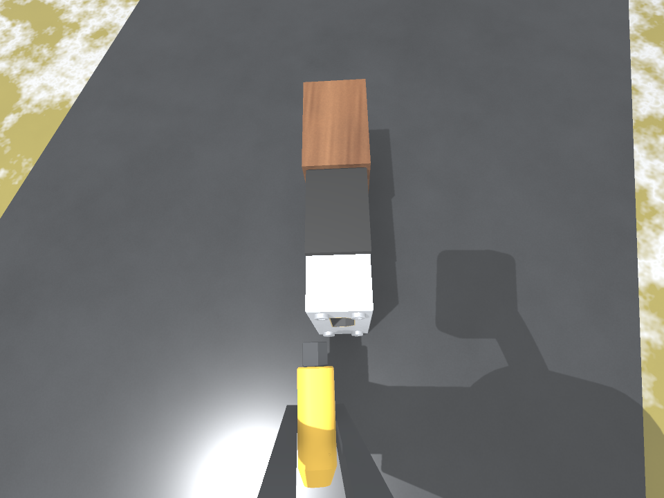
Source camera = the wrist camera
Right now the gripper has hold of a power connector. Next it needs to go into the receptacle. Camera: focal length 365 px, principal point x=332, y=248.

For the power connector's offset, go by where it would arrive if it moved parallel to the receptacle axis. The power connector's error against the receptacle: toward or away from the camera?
Toward

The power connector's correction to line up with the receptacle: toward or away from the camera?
Away

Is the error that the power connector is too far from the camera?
No

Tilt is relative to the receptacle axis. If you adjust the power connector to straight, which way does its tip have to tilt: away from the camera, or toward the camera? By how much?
Away from the camera, 4 degrees

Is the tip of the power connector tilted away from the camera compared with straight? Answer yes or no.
no

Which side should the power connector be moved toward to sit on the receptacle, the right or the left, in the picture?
right
